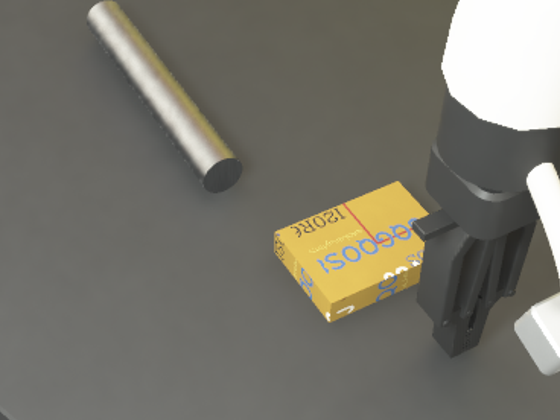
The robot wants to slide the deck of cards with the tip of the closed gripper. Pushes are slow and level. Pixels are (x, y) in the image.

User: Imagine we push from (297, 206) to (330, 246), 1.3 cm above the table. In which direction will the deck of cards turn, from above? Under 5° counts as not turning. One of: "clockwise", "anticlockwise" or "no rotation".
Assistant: anticlockwise

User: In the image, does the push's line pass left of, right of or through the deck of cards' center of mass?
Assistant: Left of it

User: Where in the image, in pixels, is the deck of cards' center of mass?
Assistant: (365, 249)
